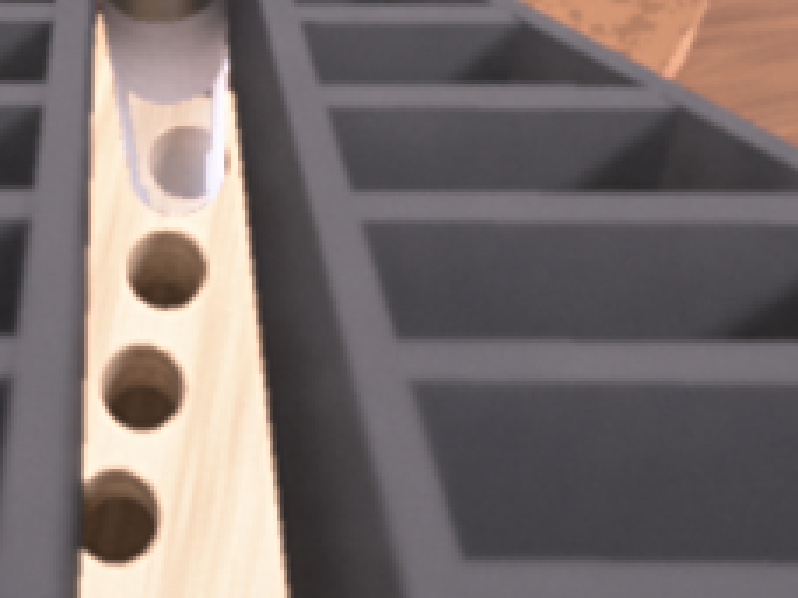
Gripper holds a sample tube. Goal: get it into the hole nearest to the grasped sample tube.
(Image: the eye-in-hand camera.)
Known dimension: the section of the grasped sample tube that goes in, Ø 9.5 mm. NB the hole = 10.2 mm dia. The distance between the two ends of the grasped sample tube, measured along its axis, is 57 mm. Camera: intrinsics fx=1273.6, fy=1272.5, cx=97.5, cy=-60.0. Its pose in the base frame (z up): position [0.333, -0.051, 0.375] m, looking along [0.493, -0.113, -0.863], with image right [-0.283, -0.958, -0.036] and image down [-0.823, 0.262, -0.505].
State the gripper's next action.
Tilt the sample tube's rear end 2° right, pivoting on its tip. Shift the sample tube 0.7 mm left and 0.9 mm farther from the camera. Then slide it straight in.

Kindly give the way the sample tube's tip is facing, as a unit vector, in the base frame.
[-0.02, -0.04, -1.00]

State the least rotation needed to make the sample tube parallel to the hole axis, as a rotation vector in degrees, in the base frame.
[2, -1, 0]

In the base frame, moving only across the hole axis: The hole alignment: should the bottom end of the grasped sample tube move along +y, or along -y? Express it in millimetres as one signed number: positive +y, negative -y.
+0.3

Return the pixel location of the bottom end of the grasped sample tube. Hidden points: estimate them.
[175, 172]

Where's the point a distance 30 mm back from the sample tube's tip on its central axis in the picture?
[166, 38]

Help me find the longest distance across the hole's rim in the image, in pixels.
82 px

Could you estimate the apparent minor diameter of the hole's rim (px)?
80 px

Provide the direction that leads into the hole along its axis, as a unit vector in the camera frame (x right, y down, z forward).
[0.04, 0.50, 0.86]

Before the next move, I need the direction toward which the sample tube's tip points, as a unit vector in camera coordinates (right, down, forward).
[0.08, 0.51, 0.86]

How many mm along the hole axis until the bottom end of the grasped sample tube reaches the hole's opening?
37.0 mm

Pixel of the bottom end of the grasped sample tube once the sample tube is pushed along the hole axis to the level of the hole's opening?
[170, 276]

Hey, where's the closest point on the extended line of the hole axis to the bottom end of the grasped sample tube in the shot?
[169, 163]
